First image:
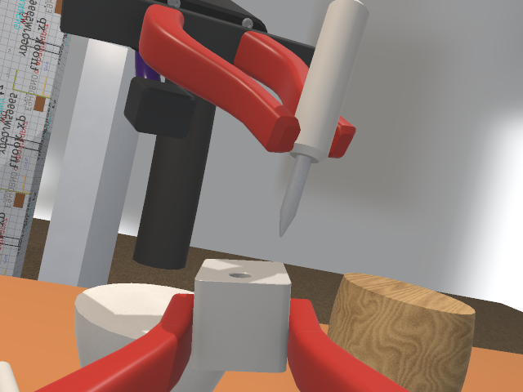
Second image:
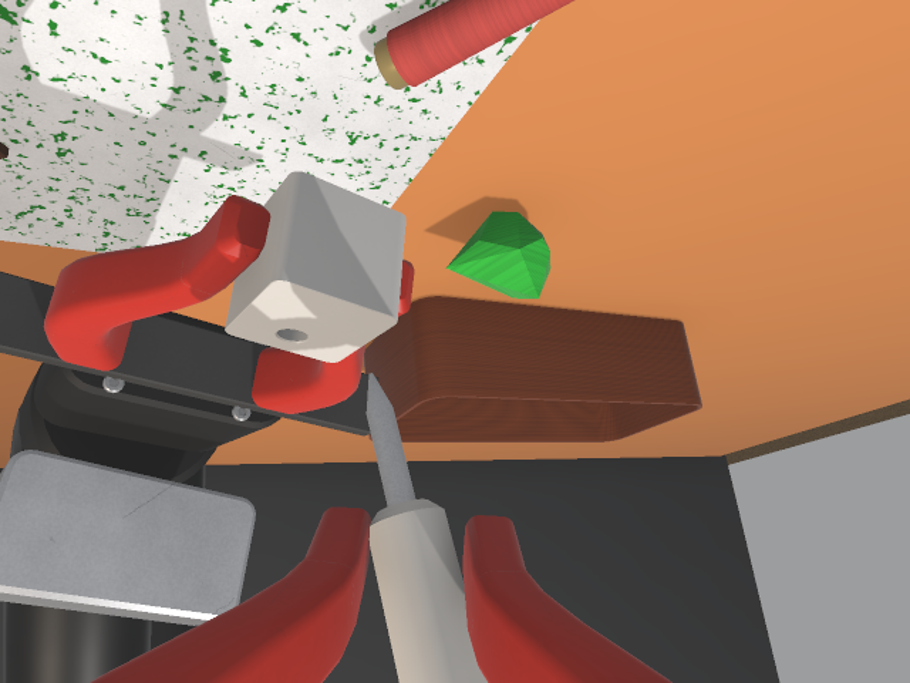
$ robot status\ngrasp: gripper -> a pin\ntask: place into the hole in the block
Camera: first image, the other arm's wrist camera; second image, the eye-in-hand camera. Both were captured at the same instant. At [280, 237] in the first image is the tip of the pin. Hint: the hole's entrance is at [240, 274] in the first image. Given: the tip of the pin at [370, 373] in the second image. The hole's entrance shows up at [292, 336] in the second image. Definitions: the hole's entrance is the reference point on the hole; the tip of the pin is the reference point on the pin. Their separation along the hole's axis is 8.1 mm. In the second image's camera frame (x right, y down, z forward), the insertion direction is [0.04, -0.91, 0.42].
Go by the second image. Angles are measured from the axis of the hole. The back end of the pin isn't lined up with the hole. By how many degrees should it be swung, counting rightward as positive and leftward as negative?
-17°
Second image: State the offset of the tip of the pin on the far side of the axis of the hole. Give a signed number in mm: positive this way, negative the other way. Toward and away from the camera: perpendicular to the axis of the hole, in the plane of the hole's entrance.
-6.8
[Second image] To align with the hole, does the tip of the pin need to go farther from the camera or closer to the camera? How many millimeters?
farther, 6.8 mm
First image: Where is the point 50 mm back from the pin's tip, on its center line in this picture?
[330, 71]
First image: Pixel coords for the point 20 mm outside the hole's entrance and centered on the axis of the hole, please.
[245, 193]
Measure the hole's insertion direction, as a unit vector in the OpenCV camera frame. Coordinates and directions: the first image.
[-0.05, 1.00, 0.04]
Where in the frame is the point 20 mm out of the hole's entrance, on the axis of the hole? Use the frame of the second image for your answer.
[276, 444]
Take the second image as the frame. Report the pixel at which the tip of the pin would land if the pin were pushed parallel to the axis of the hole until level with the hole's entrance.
[375, 330]
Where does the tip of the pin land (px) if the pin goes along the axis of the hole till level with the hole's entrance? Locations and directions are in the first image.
[278, 266]
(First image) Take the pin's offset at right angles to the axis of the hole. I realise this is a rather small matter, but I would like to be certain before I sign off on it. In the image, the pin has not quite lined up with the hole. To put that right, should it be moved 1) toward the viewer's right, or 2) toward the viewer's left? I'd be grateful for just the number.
2
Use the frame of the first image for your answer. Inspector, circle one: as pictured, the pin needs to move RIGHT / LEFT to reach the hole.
Left
